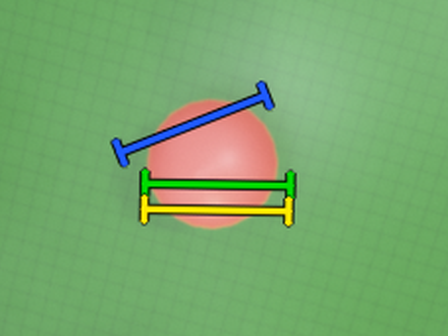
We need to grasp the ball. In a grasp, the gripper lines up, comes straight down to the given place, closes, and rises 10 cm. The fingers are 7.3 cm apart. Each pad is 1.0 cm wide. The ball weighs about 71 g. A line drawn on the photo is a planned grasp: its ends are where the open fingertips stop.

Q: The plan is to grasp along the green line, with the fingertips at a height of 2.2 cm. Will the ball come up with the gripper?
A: Yes.
